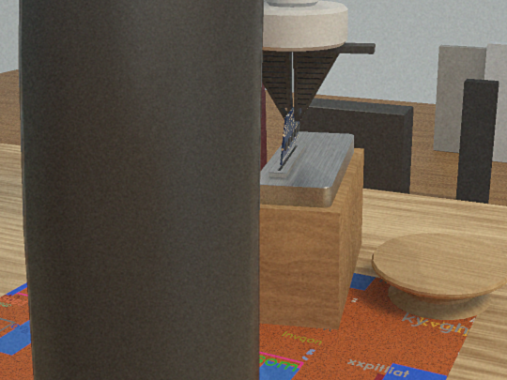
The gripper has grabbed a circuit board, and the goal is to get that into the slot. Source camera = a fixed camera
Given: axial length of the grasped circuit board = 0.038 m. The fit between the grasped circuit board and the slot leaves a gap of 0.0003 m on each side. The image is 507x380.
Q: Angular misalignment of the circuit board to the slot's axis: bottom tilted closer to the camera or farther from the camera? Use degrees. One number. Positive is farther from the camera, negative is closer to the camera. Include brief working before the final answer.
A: If it were straight, the circuit board would be seen about 74° from end-on
It's seen about 73° from end-on
Its top leans 74 - 73 = 1° closer to the camera, so its bottom points farther from the camera
=> +1

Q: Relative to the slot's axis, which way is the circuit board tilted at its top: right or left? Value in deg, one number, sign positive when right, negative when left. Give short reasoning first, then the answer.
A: Bottom at (289, 152)
30 mm back along its center line: (293, 116)
If it were straight, that would be at (288, 115)
The difference has a component of 4.4 px right
At about 1.26 px/mm, that's 4.4 / 1.26 = 3.5 mm
Its top leans asin(3.5 / 30) = 7° that way, so its bottom points left
=> +7

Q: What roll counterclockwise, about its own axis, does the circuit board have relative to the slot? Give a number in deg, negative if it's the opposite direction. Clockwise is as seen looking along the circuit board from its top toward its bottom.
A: +1

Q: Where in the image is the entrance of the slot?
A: (288, 157)

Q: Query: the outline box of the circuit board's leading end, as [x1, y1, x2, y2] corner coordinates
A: [280, 140, 297, 164]

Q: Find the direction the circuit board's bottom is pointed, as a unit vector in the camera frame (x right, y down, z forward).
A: [-0.12, 0.93, 0.35]

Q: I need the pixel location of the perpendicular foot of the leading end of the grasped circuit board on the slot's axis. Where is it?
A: (287, 147)

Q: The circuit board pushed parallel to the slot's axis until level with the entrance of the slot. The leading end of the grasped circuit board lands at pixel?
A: (289, 161)
